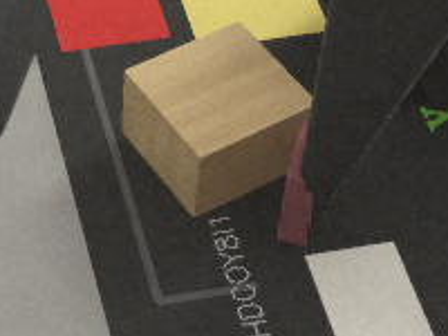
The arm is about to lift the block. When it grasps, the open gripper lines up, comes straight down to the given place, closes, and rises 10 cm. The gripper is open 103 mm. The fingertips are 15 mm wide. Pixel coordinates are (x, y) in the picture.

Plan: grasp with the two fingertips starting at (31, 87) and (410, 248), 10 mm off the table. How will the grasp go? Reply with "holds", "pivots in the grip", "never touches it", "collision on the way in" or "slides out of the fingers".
holds
